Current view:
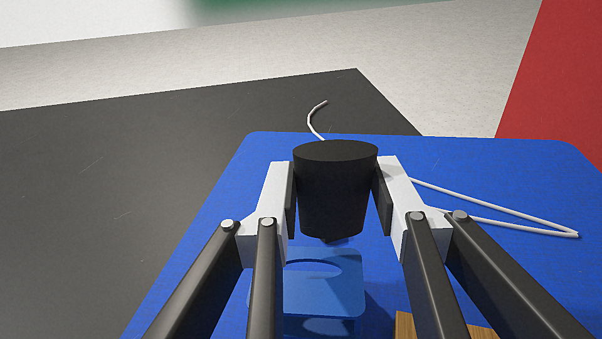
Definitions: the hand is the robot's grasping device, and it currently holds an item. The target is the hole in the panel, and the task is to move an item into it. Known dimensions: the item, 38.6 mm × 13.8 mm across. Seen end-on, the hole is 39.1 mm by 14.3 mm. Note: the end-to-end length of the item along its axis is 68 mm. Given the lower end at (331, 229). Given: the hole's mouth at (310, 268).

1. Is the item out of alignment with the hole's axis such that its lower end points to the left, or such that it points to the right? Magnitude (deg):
1.2° left

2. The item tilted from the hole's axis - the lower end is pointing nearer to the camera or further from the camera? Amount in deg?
12.1° further

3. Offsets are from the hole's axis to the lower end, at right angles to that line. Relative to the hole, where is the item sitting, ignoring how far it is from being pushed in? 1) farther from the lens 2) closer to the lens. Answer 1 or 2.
1

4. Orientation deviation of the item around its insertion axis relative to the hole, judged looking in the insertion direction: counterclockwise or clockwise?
counterclockwise

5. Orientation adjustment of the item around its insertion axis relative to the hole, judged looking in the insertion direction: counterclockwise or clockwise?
clockwise

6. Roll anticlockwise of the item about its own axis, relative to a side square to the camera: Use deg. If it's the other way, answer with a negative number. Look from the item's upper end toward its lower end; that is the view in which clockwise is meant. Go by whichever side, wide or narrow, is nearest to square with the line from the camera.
5.7

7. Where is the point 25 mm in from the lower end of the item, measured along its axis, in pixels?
(332, 205)

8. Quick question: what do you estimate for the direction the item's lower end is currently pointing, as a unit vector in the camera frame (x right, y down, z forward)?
[0.05, 0.66, 0.75]

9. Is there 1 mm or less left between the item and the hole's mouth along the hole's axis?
No

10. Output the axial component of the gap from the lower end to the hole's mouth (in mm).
15

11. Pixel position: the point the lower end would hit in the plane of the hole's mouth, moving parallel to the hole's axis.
(331, 245)
